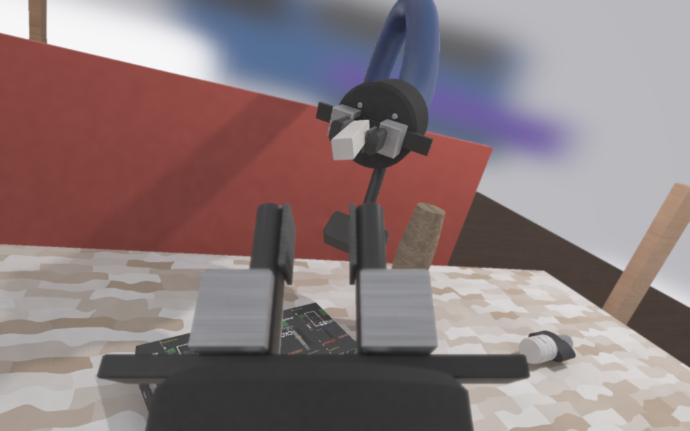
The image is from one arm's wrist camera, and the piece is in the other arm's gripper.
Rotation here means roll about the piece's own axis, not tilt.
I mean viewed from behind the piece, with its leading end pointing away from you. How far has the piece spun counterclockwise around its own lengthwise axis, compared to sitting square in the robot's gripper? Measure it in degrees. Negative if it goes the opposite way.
-20

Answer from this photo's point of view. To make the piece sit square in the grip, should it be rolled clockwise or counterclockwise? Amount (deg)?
Clockwise, 20°

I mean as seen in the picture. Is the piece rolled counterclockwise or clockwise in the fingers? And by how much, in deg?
Counterclockwise, 20°
